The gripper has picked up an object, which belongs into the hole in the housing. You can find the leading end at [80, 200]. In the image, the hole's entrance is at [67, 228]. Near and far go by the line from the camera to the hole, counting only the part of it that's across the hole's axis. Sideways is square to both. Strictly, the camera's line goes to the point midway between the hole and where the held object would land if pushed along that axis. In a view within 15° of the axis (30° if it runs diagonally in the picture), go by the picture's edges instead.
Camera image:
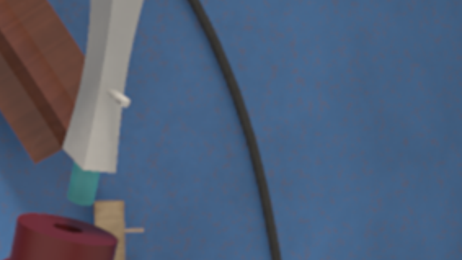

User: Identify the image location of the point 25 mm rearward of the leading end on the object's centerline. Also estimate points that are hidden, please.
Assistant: [112, 20]
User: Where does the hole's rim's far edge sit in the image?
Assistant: [68, 225]
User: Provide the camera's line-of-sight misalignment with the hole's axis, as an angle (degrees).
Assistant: 77.5 degrees
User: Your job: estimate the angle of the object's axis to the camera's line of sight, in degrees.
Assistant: 69.7 degrees
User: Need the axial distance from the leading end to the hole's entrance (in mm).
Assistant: 4.0 mm
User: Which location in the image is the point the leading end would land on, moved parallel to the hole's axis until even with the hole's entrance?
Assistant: [74, 228]
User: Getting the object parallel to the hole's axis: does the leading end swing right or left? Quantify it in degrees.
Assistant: right, 1.3 degrees
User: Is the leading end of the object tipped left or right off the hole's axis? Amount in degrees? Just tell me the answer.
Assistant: left, 1.3 degrees
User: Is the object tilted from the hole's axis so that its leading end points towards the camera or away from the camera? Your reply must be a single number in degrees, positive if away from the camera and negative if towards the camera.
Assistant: +10.0
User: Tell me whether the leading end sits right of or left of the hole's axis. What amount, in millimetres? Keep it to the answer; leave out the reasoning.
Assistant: right, 0.9 mm
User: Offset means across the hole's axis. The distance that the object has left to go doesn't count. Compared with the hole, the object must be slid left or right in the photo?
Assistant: Left
